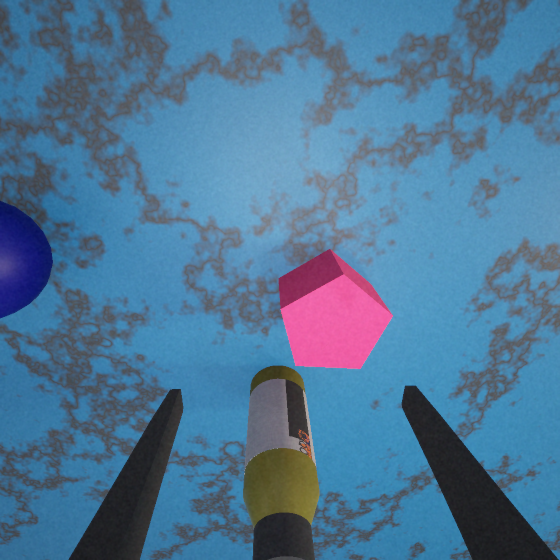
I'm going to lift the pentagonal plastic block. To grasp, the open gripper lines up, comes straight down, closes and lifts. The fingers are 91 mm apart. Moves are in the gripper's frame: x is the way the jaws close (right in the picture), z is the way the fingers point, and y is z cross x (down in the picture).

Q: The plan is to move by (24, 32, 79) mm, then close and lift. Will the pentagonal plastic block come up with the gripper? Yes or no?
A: No

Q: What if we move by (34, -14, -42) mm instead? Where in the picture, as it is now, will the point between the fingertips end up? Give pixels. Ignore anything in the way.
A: (427, 461)

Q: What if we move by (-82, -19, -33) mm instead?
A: (22, 429)
